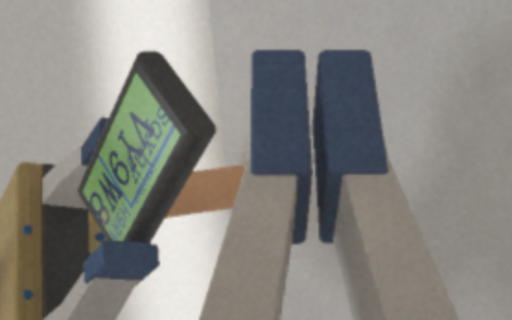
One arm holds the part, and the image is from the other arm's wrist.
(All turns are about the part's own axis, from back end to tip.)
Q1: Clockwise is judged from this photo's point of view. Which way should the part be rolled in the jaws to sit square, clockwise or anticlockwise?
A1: Clockwise
